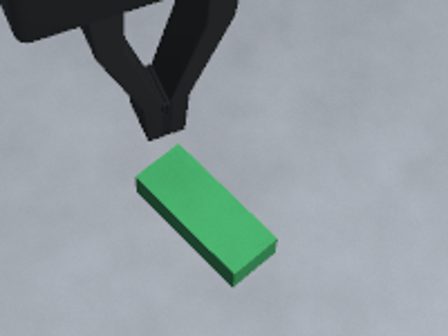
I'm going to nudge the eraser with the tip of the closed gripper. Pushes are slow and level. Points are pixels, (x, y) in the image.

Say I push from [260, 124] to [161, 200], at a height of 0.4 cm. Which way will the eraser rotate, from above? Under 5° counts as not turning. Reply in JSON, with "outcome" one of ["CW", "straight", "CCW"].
{"outcome": "CCW"}

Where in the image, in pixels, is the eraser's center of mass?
[205, 214]
